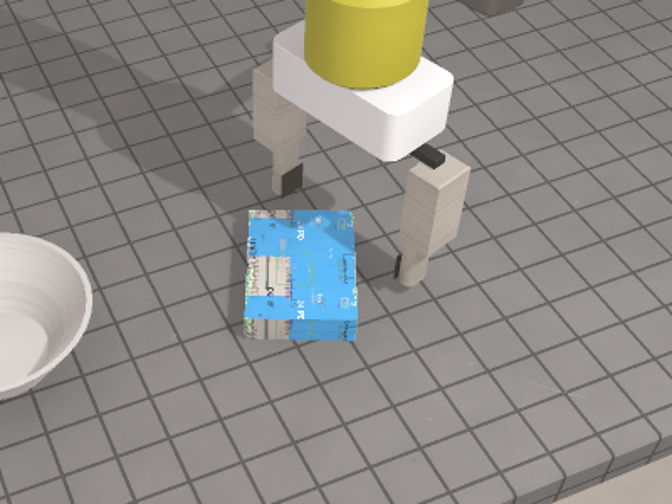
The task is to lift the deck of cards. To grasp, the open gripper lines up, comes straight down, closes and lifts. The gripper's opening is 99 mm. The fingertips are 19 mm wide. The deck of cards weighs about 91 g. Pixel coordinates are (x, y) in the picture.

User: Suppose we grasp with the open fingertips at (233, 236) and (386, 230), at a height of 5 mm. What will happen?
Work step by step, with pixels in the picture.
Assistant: Way in: clear.
The fingers overlap it by 13 mm from their tips.
Width at the pads: 67 mm
Once gripped, the pads press on it head-on.
Weight: about 91 g
Center of mass: (300, 272), 40 mm horizontally from the middle of where it's gripped
The pads can hold that.
Answer: It's held firmly, and lifts cleanly.
